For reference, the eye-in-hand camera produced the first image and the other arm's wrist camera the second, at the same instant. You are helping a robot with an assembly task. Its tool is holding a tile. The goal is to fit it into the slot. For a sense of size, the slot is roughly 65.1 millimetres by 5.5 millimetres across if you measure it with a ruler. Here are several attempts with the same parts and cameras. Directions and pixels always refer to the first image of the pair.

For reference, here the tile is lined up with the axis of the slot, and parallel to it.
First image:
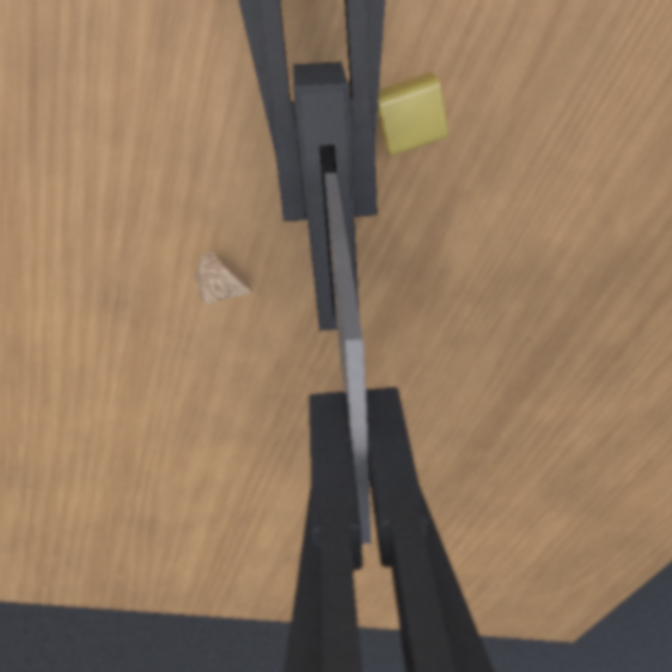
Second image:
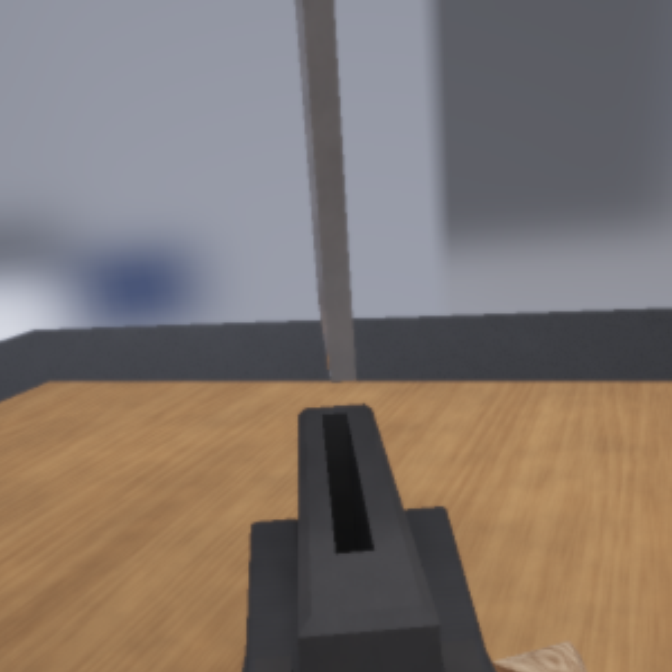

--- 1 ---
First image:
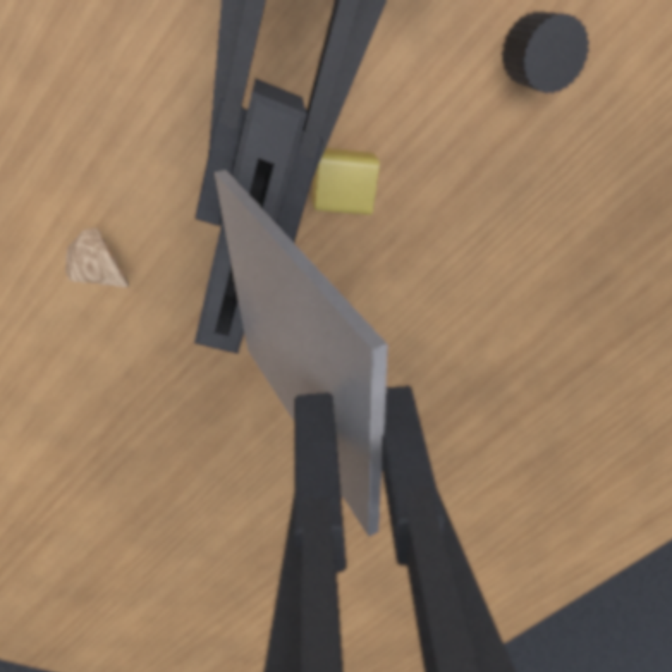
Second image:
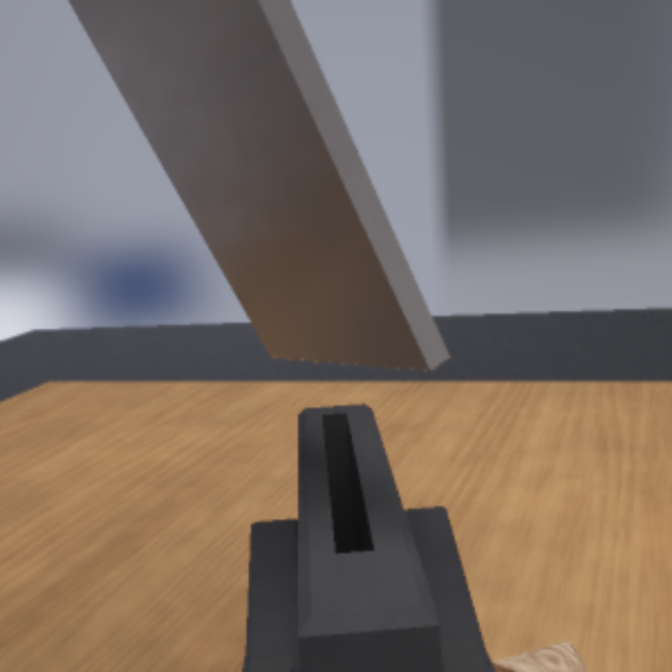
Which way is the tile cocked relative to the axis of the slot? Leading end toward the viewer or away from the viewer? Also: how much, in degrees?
2° toward
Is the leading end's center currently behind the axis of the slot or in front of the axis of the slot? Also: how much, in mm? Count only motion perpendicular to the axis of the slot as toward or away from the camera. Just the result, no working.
3 mm in front
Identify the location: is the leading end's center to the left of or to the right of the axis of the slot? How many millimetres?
1 mm left
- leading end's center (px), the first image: (238, 271)
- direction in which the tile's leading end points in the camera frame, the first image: [-0.49, -0.63, 0.60]

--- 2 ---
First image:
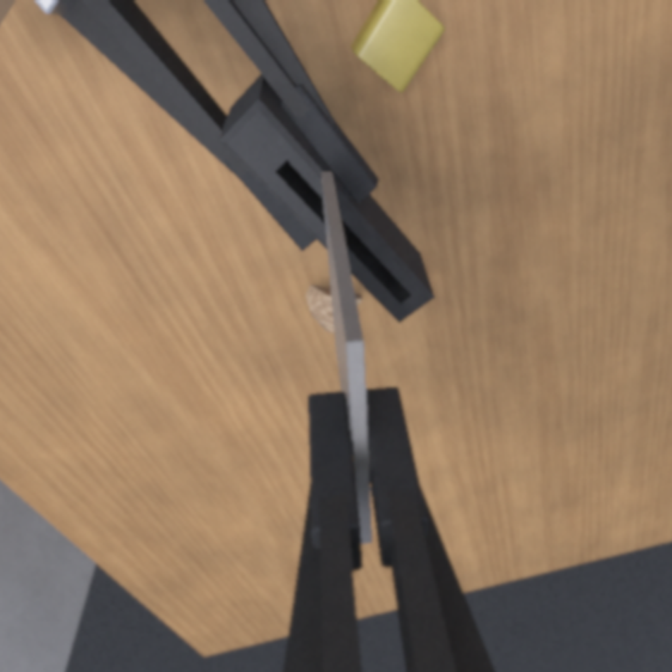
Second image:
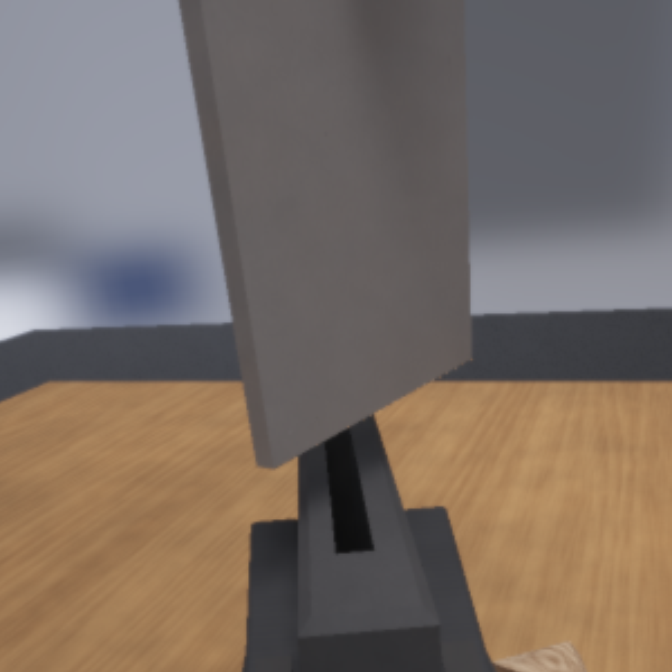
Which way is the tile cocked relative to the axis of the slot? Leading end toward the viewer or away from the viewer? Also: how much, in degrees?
1° away
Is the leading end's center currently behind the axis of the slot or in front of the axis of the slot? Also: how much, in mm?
4 mm behind
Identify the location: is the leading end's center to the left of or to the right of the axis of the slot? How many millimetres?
6 mm left
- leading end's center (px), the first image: (333, 268)
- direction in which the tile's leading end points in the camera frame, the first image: [-0.11, -0.67, 0.73]
